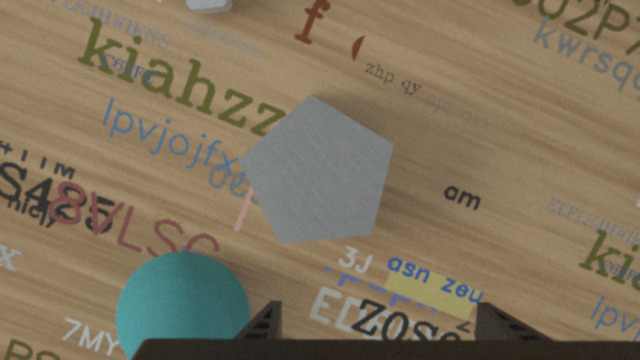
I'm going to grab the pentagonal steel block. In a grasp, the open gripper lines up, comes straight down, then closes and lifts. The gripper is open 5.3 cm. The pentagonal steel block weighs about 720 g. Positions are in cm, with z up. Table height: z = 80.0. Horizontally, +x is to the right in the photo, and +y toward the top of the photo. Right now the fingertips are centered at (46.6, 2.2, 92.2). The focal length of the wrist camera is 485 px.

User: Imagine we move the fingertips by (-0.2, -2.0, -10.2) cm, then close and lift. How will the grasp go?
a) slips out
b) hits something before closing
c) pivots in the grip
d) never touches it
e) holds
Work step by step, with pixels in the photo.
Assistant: Open fingertips: (290, 258) and (398, 259)
Their height above the table: 2.0 cm
Way in: clear.
Between the pads: nothing. They close 0.6 cm to the side of it.
Answer: d
